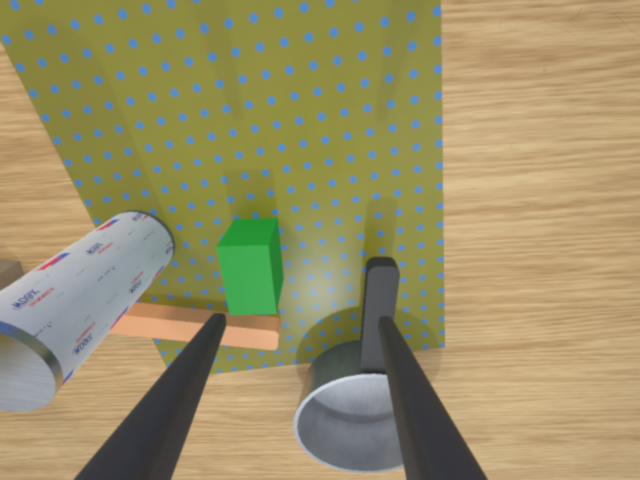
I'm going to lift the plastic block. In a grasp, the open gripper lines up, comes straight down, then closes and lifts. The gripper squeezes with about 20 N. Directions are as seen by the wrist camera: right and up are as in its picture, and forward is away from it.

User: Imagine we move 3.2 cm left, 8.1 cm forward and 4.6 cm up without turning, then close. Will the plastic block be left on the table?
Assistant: No

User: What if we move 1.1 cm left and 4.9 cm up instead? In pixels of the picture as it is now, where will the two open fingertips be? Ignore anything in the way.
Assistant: [204, 224] and [356, 226]

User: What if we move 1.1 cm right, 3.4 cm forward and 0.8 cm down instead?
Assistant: [260, 319] and [386, 321]
